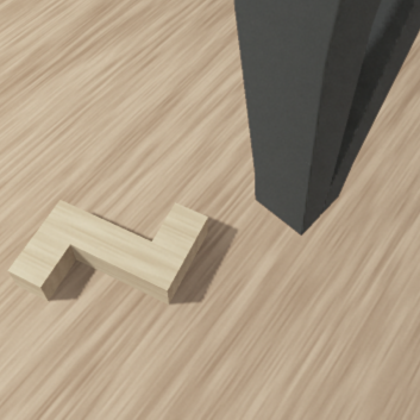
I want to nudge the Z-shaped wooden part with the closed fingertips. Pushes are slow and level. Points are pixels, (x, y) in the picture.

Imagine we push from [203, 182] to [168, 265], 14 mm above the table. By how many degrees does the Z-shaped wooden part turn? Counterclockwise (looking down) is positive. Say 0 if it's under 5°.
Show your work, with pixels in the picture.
In the picture, it goes mostly down.
The center of mass is at [113, 250].
The push's line passes right of the center of mass.
Pushing down, right of the center of mass, turns it clockwise.
Answer: -34
